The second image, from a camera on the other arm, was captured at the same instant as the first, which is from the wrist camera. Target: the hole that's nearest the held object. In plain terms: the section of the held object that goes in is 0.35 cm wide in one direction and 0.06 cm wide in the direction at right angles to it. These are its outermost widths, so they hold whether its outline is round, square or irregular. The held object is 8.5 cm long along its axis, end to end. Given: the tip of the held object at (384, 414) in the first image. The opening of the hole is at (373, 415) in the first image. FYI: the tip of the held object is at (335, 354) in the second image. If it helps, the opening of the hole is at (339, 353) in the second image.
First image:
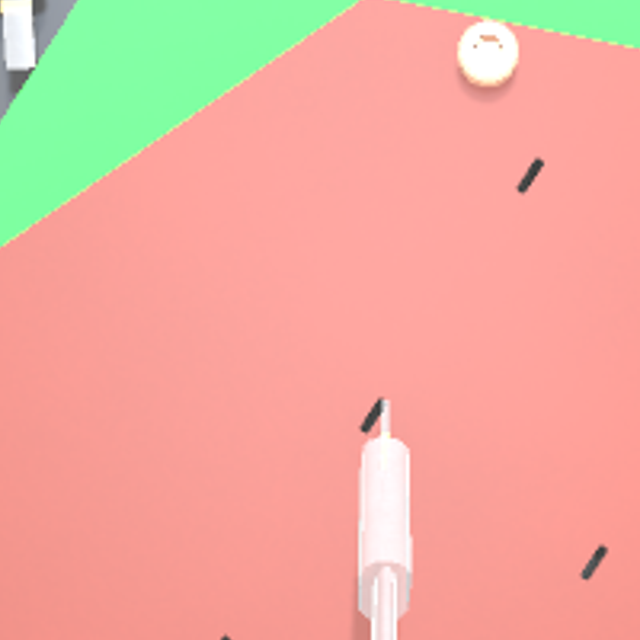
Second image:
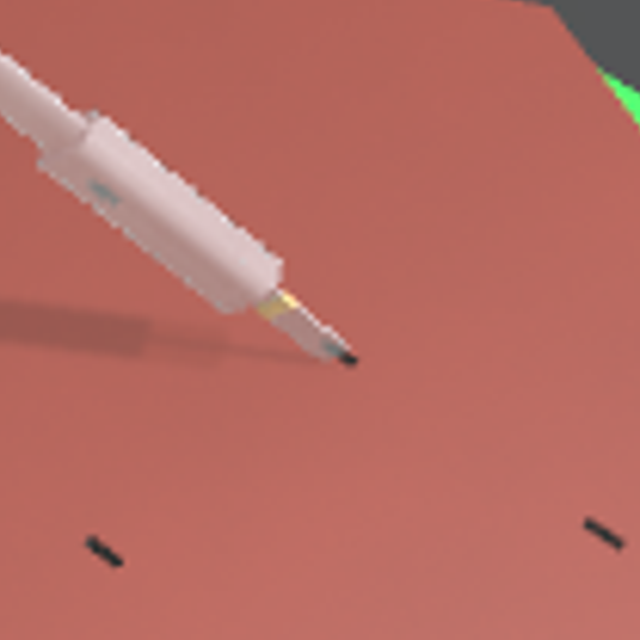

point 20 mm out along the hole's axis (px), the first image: (373, 377)
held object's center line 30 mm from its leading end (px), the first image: (384, 587)
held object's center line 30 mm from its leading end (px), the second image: (74, 143)
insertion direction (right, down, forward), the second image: [0.02, 0.66, 0.75]
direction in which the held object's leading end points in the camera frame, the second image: [0.66, 0.56, 0.50]
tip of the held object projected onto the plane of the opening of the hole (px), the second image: (336, 363)
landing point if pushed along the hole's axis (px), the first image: (384, 416)

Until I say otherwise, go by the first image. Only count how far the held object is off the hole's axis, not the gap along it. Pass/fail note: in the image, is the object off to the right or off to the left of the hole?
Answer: Off to the right

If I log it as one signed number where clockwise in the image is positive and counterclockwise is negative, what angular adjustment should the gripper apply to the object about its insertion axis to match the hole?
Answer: 28°

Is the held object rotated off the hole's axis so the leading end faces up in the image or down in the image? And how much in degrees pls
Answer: up, 41 deg

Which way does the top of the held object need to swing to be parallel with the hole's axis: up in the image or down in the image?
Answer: up

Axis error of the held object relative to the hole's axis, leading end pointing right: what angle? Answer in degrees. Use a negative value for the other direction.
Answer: 0

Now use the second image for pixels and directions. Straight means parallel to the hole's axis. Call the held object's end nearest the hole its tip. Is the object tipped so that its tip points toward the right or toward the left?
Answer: Its tip points toward the right.

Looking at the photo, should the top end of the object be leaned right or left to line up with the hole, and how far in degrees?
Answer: Right, 39°

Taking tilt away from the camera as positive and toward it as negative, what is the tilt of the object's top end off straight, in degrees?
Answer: +13°

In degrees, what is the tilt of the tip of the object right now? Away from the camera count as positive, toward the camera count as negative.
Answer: -13°
